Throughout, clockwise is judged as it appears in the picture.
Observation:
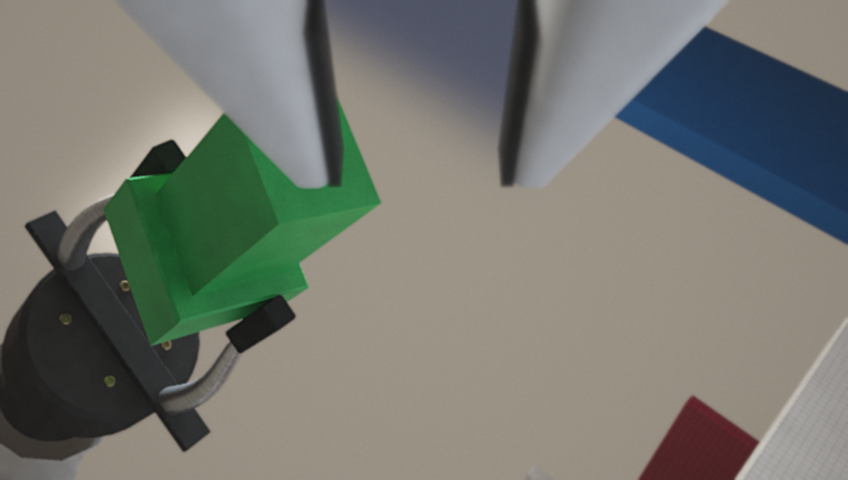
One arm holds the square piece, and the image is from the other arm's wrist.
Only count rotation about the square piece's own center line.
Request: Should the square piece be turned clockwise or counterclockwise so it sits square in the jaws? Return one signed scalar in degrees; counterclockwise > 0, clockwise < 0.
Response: +16
